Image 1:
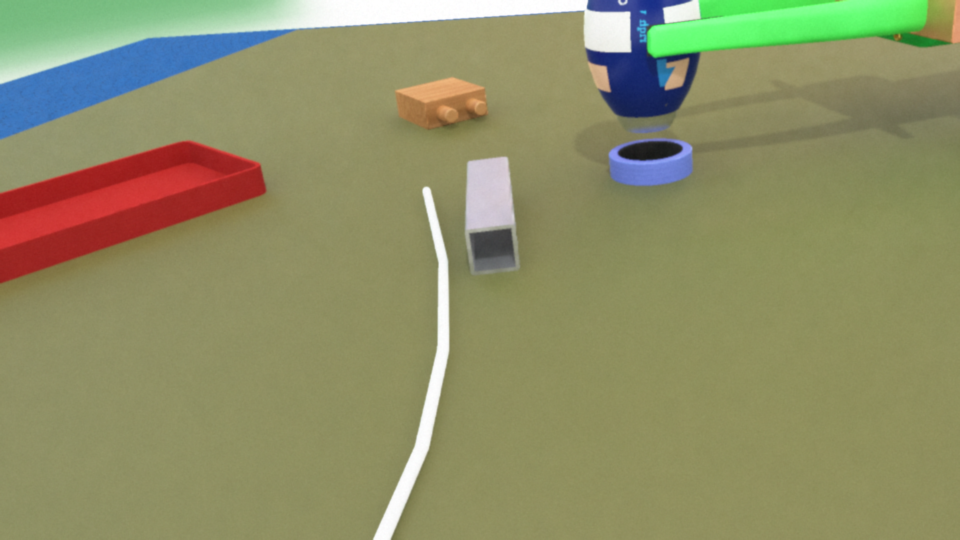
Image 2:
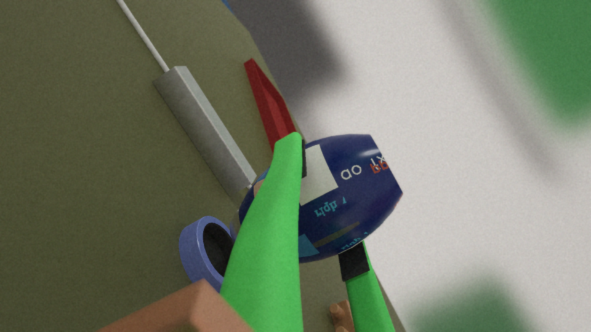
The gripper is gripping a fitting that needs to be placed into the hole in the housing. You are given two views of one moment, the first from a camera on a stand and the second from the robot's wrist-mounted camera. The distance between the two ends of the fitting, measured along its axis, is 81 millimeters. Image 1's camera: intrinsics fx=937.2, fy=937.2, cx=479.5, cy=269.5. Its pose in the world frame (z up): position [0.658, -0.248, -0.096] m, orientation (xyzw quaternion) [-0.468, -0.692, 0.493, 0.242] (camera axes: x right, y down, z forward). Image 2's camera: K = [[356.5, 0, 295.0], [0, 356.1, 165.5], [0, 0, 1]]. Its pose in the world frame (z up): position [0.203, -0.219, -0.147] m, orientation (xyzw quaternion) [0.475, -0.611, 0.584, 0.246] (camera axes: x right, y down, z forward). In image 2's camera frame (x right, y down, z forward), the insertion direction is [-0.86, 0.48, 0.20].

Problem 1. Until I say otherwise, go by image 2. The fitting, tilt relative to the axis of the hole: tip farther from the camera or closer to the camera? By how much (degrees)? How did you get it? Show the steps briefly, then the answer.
If it were straight, the fitting would be seen about 66° from end-on
It's seen about 66° from end-on
Its tail end leans 66 - 66 = 0°
Answer: 0 deg
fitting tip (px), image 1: (647, 126)
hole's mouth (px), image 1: (650, 150)
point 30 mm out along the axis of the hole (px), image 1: (646, 90)
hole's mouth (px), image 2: (222, 250)
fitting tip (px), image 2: (242, 239)
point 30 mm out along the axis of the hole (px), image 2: (271, 224)
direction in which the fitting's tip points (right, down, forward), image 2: [-0.86, 0.48, 0.20]
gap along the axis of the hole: 12.5 mm
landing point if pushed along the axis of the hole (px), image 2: (223, 249)
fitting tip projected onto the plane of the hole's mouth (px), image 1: (648, 150)

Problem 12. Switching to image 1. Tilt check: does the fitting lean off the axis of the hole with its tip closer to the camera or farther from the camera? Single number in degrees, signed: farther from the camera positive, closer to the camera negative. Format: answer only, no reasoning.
0
